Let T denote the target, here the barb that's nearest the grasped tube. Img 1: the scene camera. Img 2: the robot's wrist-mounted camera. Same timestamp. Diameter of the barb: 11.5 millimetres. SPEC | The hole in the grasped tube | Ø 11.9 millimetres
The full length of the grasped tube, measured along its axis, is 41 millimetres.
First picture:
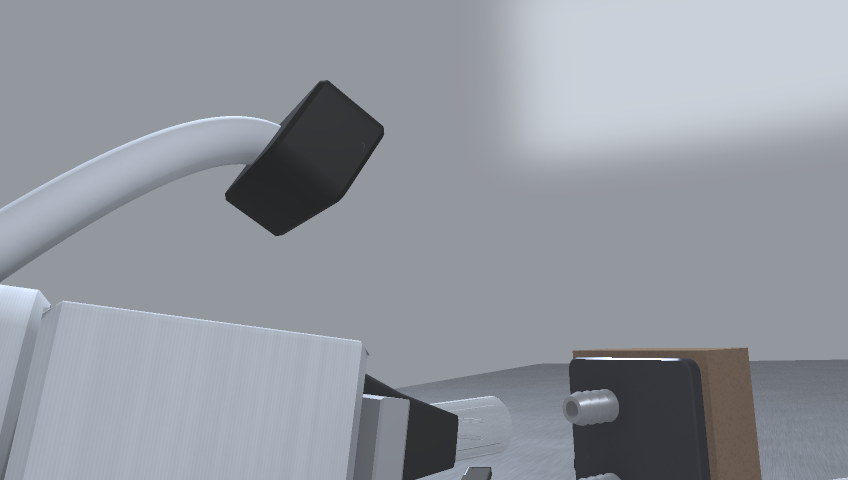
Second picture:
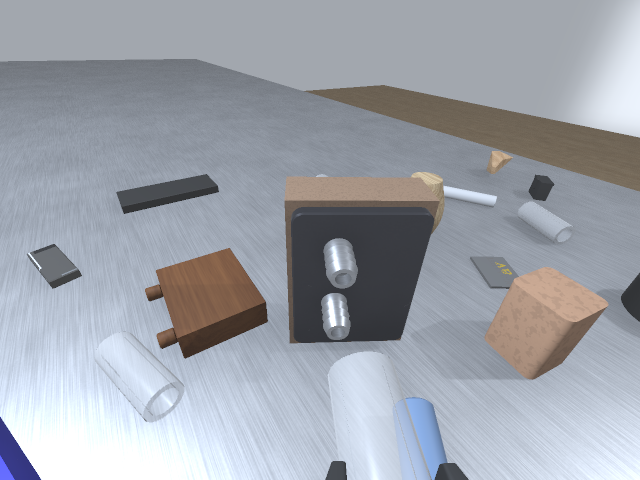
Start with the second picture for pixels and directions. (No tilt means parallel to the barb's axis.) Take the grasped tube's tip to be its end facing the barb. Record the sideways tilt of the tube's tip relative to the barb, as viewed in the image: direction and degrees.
Left, 3°
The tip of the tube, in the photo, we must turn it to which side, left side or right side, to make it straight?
right
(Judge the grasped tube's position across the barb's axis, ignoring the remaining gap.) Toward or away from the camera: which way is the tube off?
Away from the camera
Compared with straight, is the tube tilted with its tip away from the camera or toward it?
It's tilted with its tip toward the camera.
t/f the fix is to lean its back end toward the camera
true
